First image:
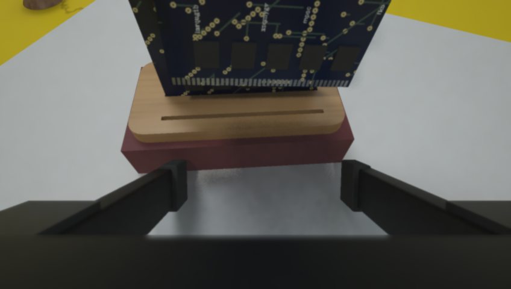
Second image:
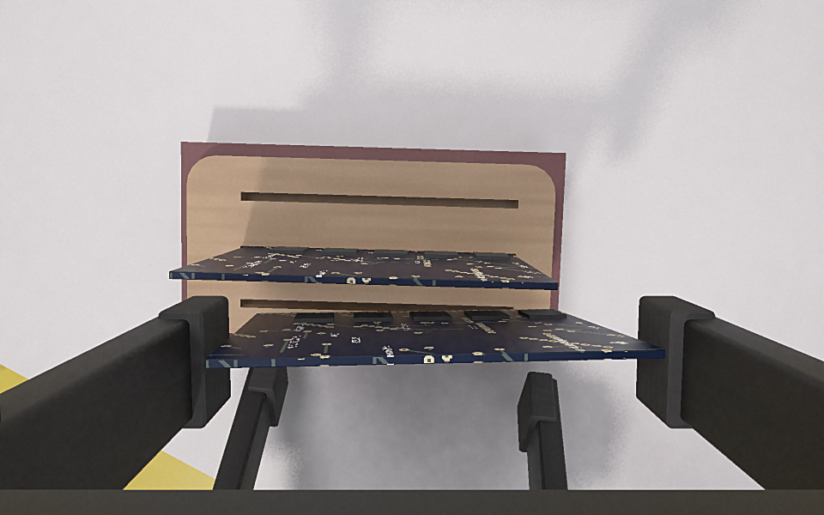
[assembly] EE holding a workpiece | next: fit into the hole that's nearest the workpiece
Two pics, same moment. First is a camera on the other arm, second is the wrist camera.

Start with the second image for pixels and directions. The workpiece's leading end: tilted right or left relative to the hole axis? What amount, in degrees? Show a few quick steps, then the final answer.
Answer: Leading end at (408, 313)
50 mm back along its center line: (432, 344)
If it were straight, that would be at (407, 361)
The difference has a component of 25.4 px right
At about 5.18 px/mm, that's 25.4 / 5.18 = 4.9 mm
Its tail end leans asin(4.9 / 50) = 6° that way, so its leading end points left
So: left, 6°

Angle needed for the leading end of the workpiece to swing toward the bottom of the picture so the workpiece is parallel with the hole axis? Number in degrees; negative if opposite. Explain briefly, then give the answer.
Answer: Leading end at (408, 313)
50 mm back along its center line: (432, 344)
If it were straight, that would be at (407, 361)
The difference has a component of 15.9 px toward the top of the picture
At about 5.08 px/mm, that's 15.9 / 5.08 = 3.1 mm
Its tail end leans asin(3.1 / 50) = 4° that way, so its leading end points toward the bottom of the picture
So: -4

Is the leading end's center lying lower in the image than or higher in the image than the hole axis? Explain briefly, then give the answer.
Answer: Leading end at (408, 313), hole at (377, 307)
Gap along the axis ≈ 17.9 mm
Pushed straight in, it lands at (408, 302)
Its miss has a component of 4.4 px toward the top of the picture
Scale that way ≈ 3.35 px/mm
Offset = 4.4 / 3.35 = 1.3 mm
So: higher

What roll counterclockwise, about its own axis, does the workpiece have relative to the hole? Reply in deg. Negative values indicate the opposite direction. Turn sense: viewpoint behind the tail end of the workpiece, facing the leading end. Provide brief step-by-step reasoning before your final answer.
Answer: Across its leading end, its midline runs from (264, 315) to (547, 311)
Matched to the hole, that would run from (264, 311) to (547, 315)
So it's rolled about 2° counterclockwise
So: 2
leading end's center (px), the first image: (263, 85)
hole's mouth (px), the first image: (243, 114)
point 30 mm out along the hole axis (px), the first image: (241, 66)
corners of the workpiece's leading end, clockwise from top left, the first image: (175, 82), (343, 85), (344, 87), (174, 85)
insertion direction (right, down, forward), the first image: [-0.01, 0.54, 0.84]
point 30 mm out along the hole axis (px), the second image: (370, 327)
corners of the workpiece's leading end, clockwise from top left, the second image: (264, 312), (547, 308), (547, 314), (264, 319)
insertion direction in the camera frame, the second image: [0.00, -0.10, 1.00]
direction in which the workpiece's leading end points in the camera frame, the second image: [-0.10, -0.04, 0.99]
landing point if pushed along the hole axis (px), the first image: (262, 111)

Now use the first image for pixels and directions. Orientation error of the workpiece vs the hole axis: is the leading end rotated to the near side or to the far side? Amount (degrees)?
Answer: near side, 4°

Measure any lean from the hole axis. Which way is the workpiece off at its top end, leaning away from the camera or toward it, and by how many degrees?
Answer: Away from the camera, 4°
